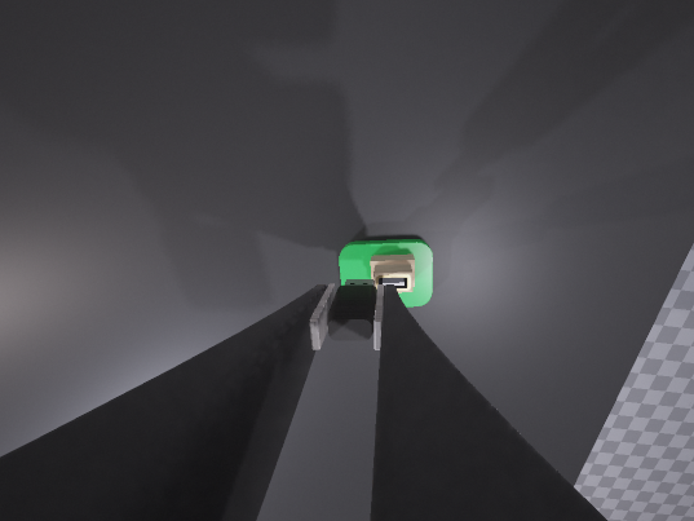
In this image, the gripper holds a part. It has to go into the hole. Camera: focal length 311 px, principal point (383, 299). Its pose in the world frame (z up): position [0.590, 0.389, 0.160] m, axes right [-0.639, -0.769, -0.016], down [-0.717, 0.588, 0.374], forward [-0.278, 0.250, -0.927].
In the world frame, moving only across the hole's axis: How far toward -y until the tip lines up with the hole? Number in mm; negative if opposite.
11.4

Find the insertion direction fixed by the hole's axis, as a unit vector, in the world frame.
[0.00, 0.00, -1.00]

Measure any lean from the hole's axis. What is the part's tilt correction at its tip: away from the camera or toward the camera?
The tip needs 2° away from the camera.

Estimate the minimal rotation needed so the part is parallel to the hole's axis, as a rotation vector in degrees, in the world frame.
[1, 2, 0]

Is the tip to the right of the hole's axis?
No

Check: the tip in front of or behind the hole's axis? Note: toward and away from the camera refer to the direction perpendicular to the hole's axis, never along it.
Behind

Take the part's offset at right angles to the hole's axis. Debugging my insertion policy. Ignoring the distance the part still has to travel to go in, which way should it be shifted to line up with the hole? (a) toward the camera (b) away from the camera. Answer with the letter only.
a

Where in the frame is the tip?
(360, 283)

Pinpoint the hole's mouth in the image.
(393, 283)

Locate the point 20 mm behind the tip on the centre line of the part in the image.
(355, 303)

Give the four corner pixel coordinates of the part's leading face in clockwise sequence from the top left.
(346, 279), (373, 279), (373, 288), (346, 288)

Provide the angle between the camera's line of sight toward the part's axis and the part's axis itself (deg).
22

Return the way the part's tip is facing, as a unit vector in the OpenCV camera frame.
[0.01, -0.41, 0.91]

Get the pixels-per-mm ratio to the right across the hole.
2.3

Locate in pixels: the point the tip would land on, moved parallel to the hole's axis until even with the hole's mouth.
(360, 283)

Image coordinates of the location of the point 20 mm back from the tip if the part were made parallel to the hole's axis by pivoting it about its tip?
(355, 301)
